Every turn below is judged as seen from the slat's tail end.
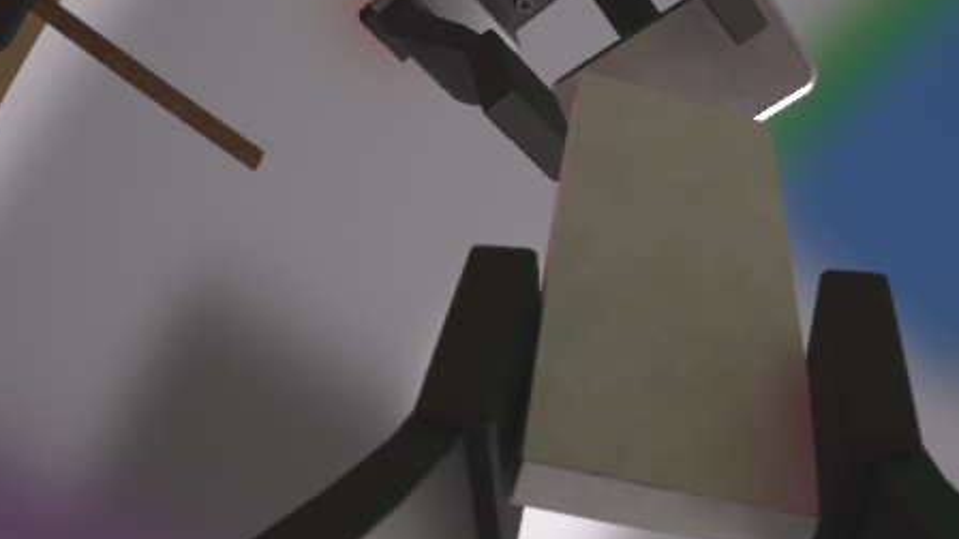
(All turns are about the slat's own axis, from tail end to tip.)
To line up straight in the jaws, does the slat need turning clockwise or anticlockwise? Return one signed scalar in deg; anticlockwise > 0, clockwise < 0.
14.6
